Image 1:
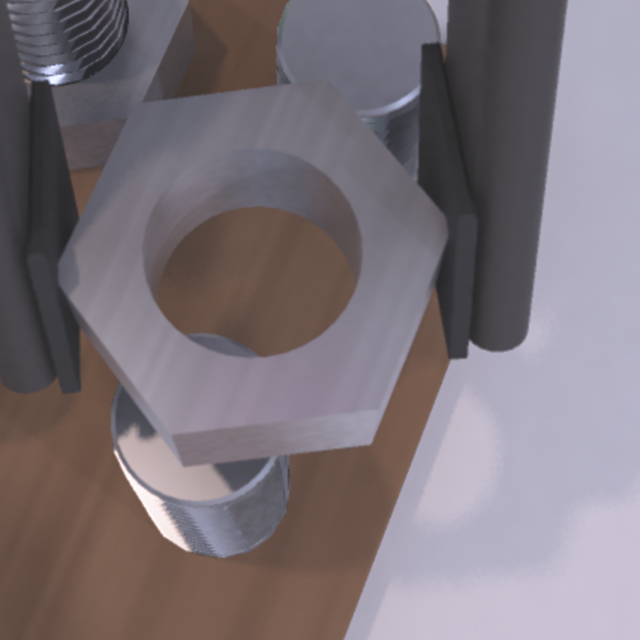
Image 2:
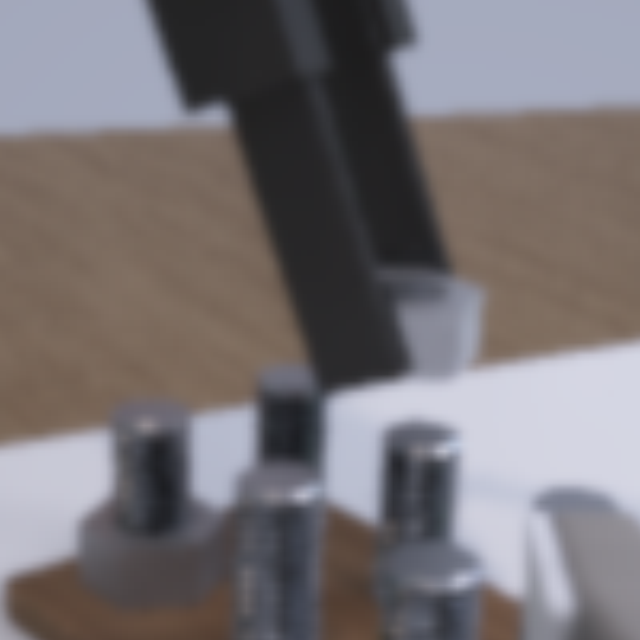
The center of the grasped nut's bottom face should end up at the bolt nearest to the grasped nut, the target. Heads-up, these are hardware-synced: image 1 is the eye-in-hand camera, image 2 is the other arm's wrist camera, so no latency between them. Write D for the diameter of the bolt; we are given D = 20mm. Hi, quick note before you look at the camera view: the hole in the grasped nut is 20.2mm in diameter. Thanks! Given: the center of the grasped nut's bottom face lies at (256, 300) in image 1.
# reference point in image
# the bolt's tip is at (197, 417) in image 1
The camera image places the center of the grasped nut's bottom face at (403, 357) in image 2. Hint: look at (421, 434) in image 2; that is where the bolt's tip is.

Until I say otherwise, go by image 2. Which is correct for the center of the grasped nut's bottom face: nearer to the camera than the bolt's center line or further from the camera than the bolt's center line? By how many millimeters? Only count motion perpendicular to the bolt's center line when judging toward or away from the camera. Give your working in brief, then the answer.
Image 2: bottom at (403, 357), bolt at (421, 434)
Image 1: bottom at (256, 300), bolt at (197, 417)
Let g be the gap along the axis, d the offset away from image 2's camera, and s the offset to the right in image 2
s ≈ -5.5 mm
In image 2 it looks 18.2 mm out along the axis: 0.93 g + 0.38 d = 18.2
In image 1 it looks 9.0 mm across the axis (right is positive): 0.99 d + 0.11 s = 9.0
Solving: g = 15.6 mm, d = 9.7 mm
Answer: 9.7 mm further

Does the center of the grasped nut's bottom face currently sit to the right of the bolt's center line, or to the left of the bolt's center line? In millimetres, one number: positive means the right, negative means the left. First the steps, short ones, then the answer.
Bottom at (403, 357), bolt at (421, 434)
Gap along the axis ≈ 15.7 mm
Pushed straight on, it lands at (400, 418)
Its miss has a component of 22.7 px to the left
Scale that way ≈ 4.13 px/mm
Offset = 22.7 / 4.13 = 5.5 mm
Answer: -5.5
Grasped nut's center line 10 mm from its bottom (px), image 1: (254, 272)
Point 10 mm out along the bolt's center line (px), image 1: (192, 397)
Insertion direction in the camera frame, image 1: [0.07, 0.34, 0.94]
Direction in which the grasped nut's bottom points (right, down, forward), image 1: [0.07, 0.34, 0.94]
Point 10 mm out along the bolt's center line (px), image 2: (424, 395)
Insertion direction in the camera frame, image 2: [-0.06, 0.91, 0.41]
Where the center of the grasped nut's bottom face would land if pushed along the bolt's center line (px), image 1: (260, 338)
